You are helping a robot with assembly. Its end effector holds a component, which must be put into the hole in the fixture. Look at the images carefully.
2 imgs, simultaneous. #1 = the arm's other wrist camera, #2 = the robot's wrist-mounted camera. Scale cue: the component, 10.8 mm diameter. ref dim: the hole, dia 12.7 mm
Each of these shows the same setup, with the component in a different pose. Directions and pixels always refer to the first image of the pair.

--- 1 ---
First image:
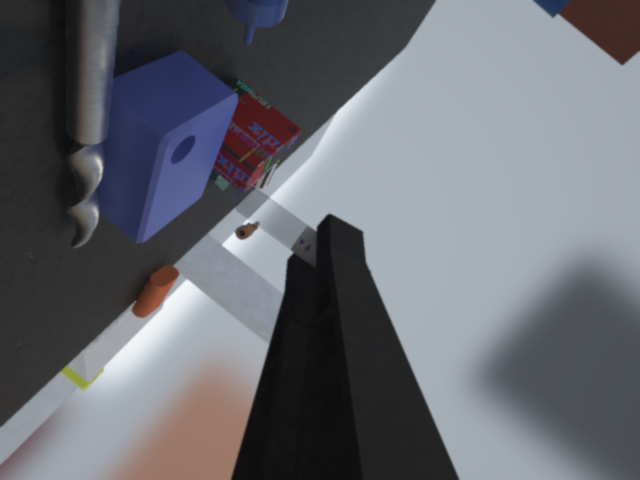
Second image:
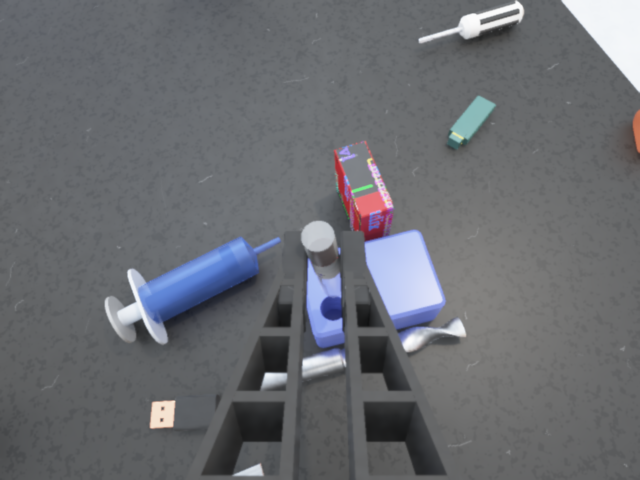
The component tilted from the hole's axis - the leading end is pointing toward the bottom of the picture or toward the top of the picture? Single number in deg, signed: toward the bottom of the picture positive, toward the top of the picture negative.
3
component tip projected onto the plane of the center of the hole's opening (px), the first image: (185,151)

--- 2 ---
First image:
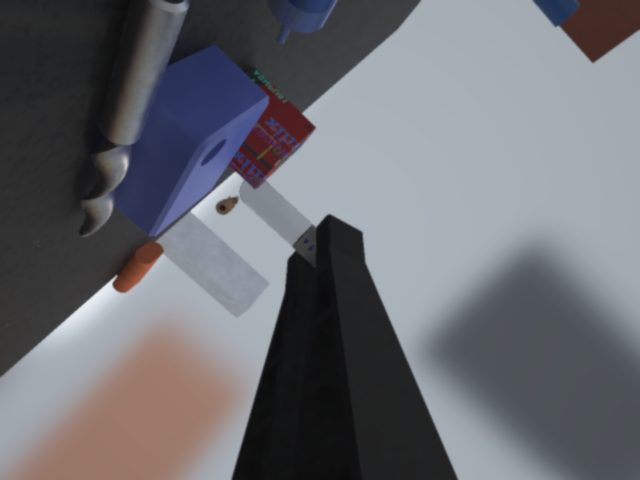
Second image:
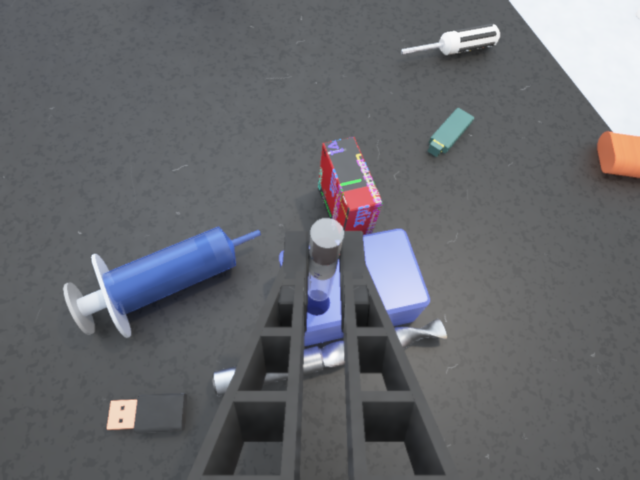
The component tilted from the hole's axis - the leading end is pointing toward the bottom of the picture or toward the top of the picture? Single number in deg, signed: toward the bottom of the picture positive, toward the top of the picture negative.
0
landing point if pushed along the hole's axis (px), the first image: (213,153)

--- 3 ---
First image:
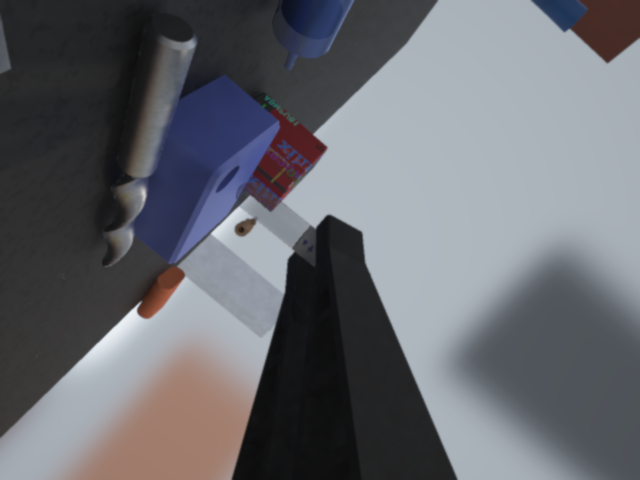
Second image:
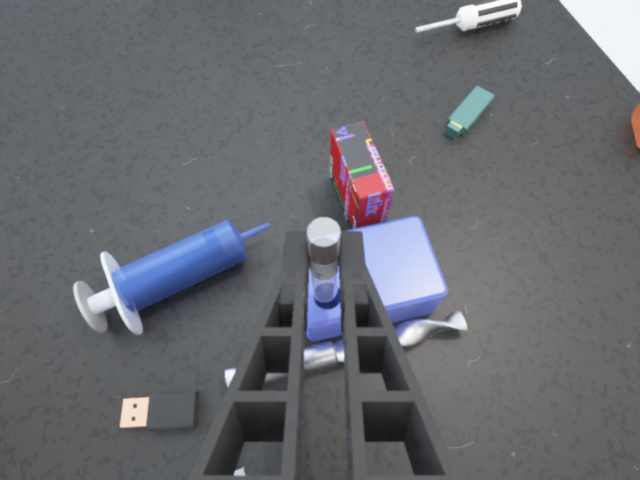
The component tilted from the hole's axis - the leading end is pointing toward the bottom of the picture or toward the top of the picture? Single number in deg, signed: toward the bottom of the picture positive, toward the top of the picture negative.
1
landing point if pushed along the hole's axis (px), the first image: (228,177)

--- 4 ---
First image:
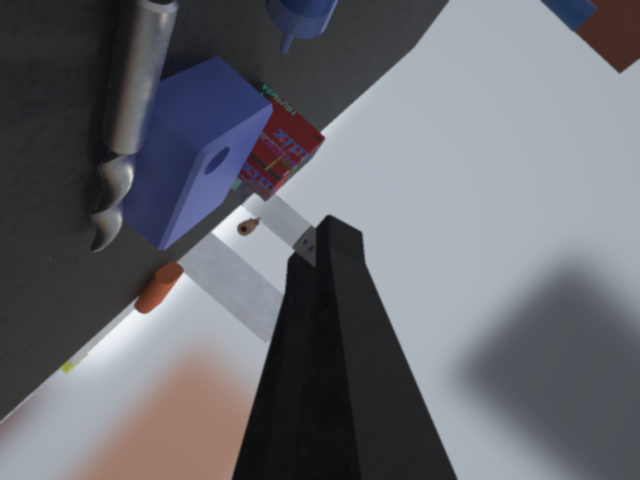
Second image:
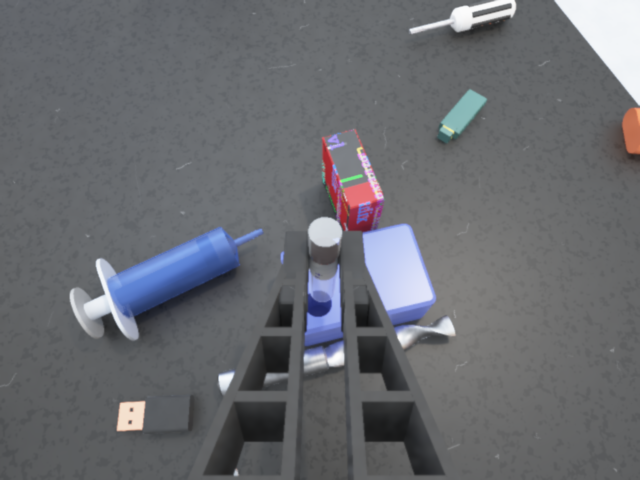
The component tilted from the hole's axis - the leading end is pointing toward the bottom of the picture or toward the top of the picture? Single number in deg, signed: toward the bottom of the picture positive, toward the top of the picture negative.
1
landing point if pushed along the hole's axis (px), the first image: (216,163)

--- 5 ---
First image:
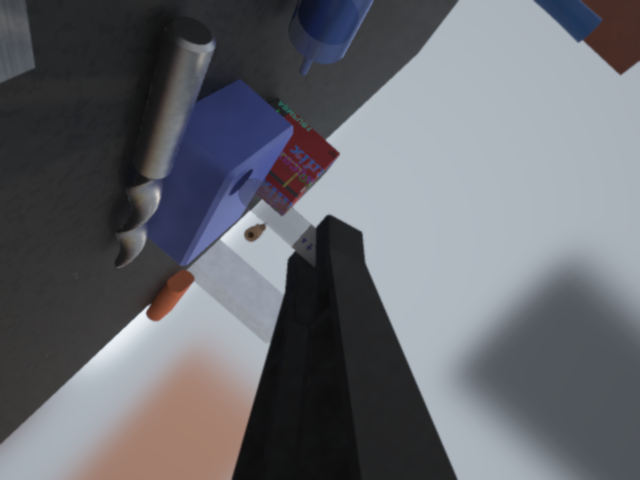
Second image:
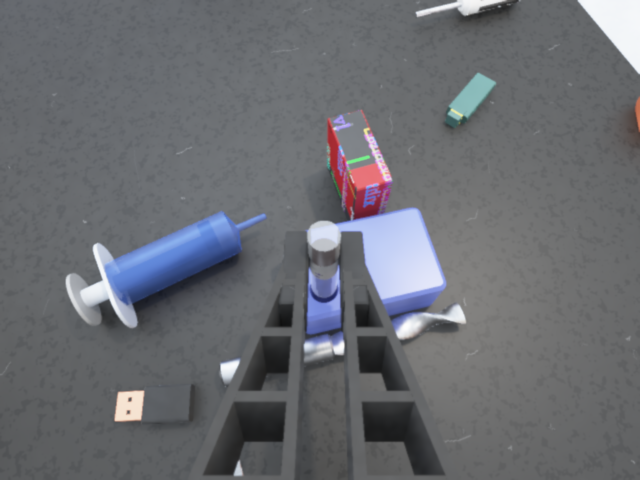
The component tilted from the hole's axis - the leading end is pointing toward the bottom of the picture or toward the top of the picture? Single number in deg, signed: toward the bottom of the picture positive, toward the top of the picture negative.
0
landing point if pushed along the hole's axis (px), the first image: (241,182)

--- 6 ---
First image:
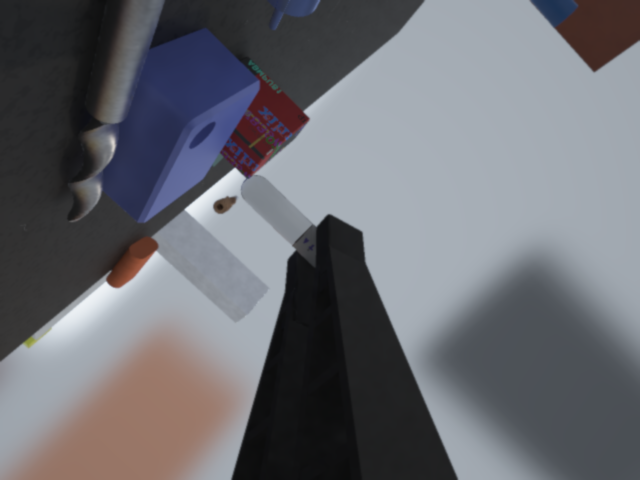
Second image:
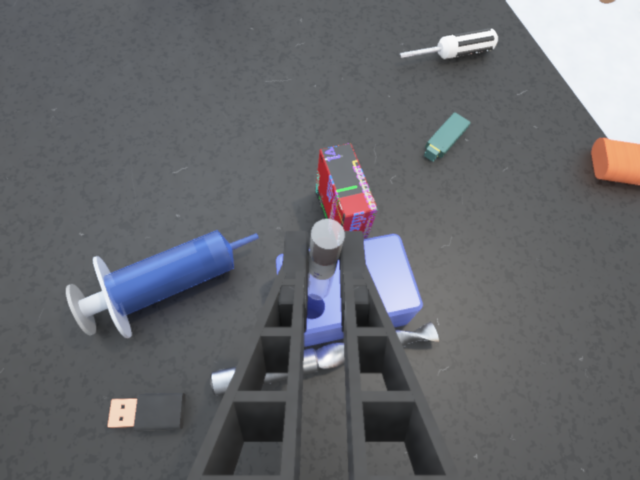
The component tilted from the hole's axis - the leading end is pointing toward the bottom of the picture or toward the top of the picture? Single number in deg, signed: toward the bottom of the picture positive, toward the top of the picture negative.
0
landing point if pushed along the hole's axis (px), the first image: (201,137)
